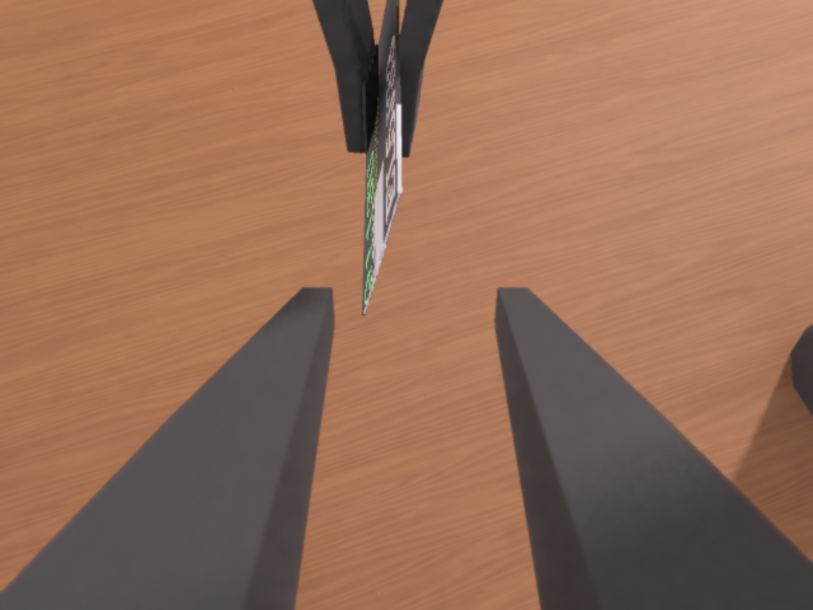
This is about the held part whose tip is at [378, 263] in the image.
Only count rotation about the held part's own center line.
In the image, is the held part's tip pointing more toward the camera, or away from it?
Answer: Toward
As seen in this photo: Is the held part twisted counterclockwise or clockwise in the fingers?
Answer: Clockwise
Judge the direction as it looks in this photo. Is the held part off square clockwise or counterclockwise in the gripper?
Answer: Clockwise
